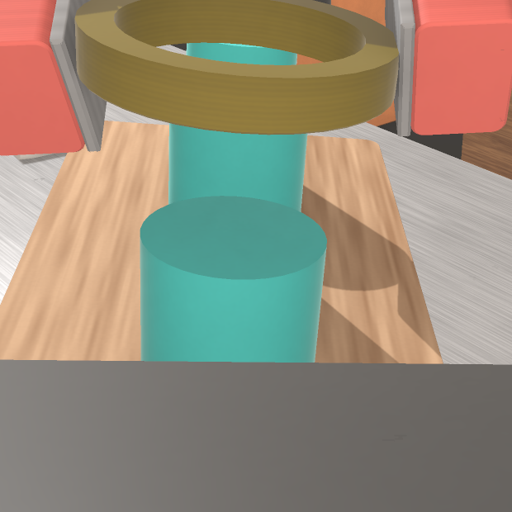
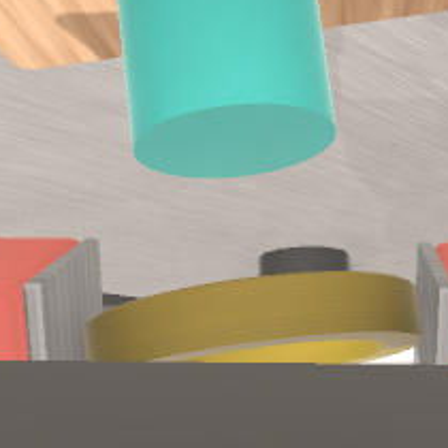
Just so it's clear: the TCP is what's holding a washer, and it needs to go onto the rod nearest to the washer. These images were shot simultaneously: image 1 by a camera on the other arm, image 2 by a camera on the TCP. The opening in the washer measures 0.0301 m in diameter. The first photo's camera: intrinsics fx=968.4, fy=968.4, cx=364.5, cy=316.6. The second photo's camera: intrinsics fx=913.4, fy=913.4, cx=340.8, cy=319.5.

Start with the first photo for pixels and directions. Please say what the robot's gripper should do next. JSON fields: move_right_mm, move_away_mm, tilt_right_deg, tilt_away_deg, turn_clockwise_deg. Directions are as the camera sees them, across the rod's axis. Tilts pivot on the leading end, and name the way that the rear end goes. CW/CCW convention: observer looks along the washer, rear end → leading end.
{"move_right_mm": 0.3, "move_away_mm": -1.1, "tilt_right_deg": 0, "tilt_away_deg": 0, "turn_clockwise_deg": 0}
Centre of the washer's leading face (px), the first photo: x=239, y=78
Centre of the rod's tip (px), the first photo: x=234, y=234
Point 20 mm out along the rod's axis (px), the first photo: x=241, y=89
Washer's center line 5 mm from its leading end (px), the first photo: x=241, y=37
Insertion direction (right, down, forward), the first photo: [-0.11, 0.85, 0.51]
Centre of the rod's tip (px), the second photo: x=236, y=144
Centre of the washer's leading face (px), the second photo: x=253, y=311
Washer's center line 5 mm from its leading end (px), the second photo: x=258, y=352
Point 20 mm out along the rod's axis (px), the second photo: x=255, y=303
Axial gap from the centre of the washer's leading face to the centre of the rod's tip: 21.0 mm
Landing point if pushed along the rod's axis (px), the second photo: x=232, y=142
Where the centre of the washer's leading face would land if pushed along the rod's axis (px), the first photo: x=232, y=230
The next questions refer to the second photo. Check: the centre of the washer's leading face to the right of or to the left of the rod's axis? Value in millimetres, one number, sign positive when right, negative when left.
-0.5
